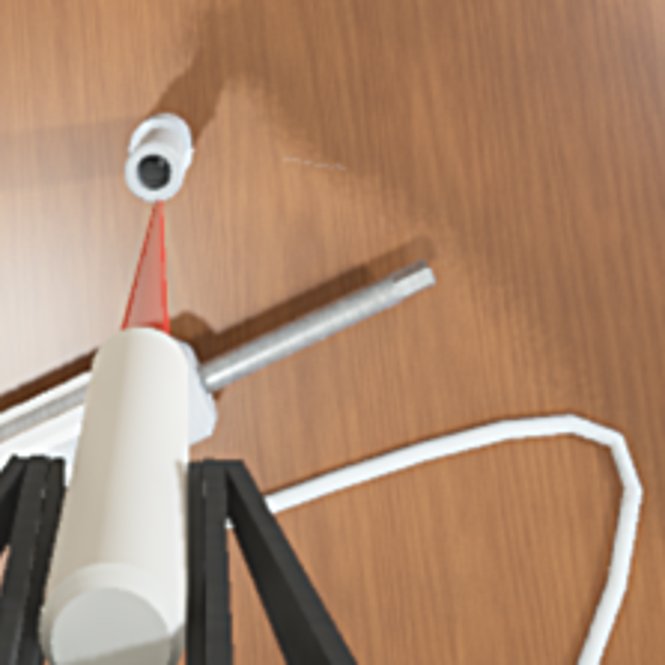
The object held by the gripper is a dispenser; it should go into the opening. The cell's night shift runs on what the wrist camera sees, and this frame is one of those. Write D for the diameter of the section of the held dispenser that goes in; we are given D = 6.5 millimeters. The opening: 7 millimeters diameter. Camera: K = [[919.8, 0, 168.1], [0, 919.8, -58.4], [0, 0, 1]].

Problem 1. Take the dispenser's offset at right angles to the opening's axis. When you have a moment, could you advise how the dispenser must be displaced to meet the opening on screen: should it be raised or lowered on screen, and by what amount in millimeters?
Raised, 2.6 mm
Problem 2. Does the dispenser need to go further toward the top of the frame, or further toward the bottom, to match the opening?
Further toward the top
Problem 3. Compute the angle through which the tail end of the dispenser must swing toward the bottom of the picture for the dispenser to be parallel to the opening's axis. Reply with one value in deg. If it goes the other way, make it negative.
-12
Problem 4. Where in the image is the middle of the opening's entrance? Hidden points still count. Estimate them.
(153, 172)
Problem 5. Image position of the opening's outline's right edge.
(172, 172)
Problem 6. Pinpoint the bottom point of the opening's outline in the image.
(153, 191)
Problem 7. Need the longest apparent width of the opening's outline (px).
38 px
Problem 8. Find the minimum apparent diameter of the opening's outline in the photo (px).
37 px
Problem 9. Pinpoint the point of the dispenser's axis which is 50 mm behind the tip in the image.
(141, 363)
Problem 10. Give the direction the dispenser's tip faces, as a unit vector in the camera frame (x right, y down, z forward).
[0.03, -0.07, 1.00]
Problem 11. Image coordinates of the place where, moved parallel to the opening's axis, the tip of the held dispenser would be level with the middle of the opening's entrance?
(161, 186)
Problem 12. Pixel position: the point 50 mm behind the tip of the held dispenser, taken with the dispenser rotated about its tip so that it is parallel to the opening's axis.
(145, 263)
